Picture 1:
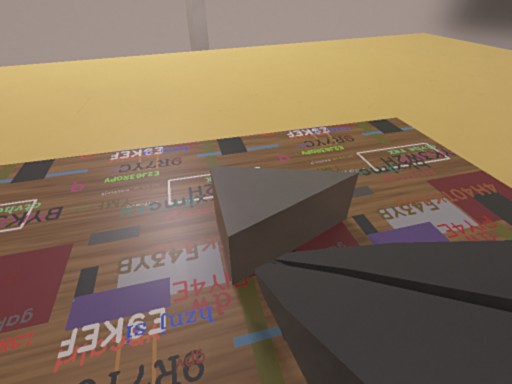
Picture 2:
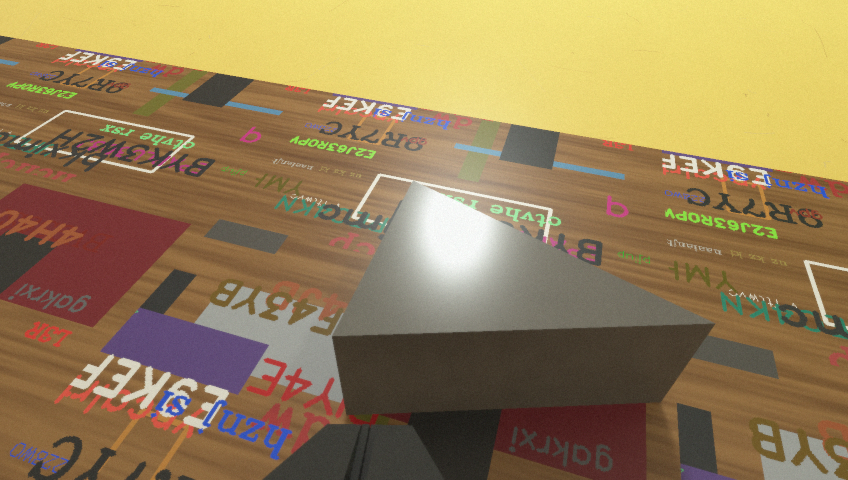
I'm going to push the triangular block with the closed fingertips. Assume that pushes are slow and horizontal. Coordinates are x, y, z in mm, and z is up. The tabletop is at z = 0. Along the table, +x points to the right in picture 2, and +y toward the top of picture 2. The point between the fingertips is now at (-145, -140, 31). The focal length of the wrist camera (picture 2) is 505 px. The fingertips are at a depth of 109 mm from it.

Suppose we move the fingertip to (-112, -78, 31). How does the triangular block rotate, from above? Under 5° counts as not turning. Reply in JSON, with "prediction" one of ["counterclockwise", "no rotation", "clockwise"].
{"prediction": "clockwise"}
